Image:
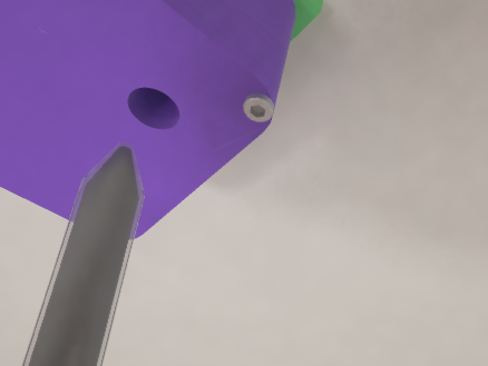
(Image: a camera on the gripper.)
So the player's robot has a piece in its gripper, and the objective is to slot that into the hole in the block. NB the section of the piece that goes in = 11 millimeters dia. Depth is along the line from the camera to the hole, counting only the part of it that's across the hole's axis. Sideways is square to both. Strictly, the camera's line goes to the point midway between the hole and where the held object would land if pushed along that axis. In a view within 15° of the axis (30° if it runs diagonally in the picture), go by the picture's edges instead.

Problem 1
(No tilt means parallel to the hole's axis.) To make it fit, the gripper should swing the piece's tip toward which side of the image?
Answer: Right
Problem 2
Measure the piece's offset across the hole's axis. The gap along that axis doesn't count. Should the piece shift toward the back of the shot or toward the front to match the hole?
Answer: Toward the back
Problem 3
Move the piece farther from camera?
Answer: Yes
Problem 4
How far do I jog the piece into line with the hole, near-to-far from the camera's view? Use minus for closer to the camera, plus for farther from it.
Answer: +6.4 mm
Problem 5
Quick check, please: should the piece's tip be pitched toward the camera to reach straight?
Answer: No
